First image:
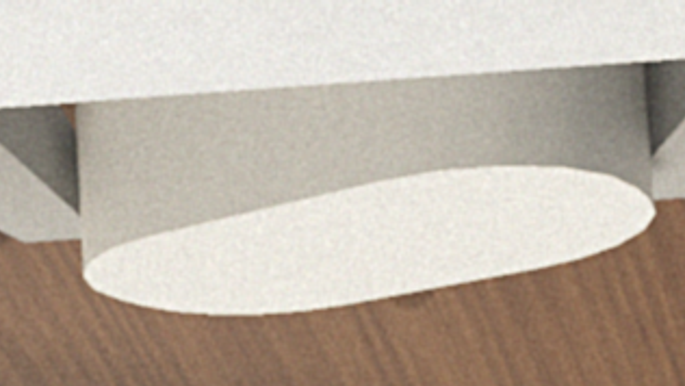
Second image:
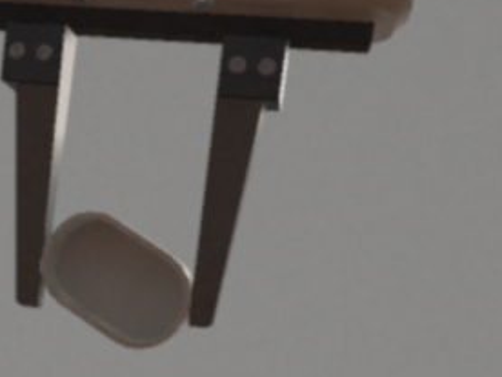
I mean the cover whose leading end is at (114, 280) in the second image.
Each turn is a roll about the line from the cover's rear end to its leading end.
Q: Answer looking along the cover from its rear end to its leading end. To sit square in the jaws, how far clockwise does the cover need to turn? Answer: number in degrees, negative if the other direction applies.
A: 27
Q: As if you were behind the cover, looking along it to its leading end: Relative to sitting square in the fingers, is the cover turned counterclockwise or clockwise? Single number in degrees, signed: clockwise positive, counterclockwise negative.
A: -27
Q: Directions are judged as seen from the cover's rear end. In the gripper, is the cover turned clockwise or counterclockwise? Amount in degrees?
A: 27° counterclockwise
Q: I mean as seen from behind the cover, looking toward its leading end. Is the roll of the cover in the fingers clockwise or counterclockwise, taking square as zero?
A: counterclockwise
